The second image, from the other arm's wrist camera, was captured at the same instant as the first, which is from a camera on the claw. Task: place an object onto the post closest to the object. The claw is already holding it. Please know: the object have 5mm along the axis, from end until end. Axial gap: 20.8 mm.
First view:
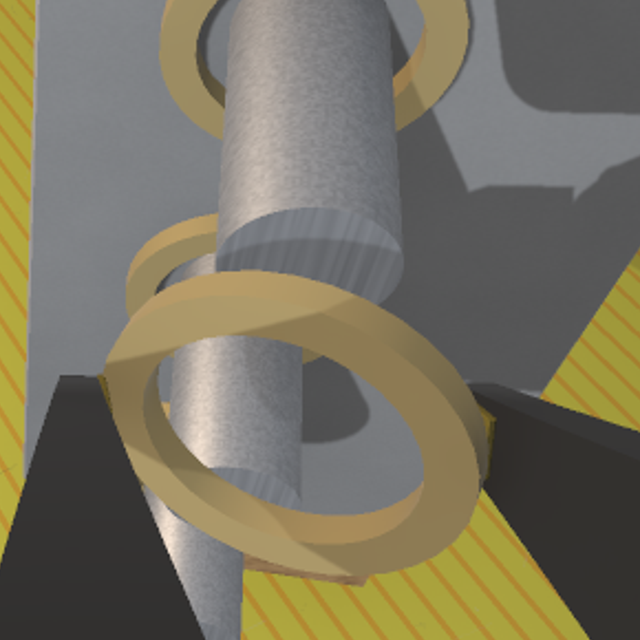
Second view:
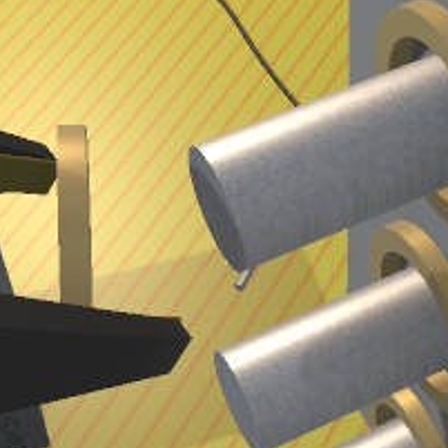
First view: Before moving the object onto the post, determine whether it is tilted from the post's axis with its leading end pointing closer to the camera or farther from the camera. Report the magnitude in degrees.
12° farther
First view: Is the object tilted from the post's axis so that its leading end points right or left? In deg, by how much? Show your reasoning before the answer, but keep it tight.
Leading end at (288, 417)
10 mm back along its center line: (258, 480)
If it were straight, that would be at (287, 496)
The difference has a component of 28.7 px left
At about 9.86 px/mm, that's 28.7 / 9.86 = 2.9 mm
Its back end leans asin(2.9 / 10) = 17° that way, so its leading end points right
=> 17° right
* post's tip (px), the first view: (306, 269)
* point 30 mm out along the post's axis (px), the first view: (306, 485)
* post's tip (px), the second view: (215, 209)
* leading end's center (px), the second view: (89, 255)
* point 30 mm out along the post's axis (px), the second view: (35, 281)
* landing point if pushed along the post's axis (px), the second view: (211, 207)
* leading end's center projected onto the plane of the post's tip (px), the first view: (290, 274)
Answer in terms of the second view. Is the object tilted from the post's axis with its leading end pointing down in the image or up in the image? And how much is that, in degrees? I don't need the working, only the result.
20° down
